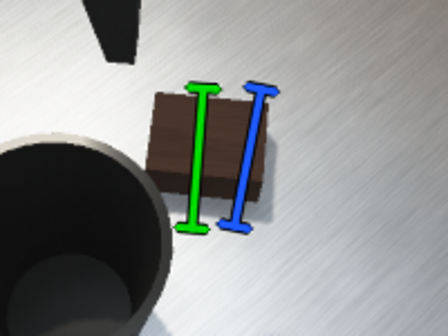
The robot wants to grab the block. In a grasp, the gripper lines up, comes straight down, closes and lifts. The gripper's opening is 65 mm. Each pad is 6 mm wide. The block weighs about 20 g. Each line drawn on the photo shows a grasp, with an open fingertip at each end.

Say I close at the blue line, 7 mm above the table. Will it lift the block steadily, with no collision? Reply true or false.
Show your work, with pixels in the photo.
Open fingertips: (234, 226) and (261, 89)
Way in: clear.
The fingers overlap it by 13 mm from their tips.
Width at the pads: 36 mm
Once gripped, the pads press on it about 5° from head-on.
Weight: about 20 g
Center of mass: (206, 147), 18 mm horizontally from the middle of where it's gripped
The pads can hold that.
Answer: true
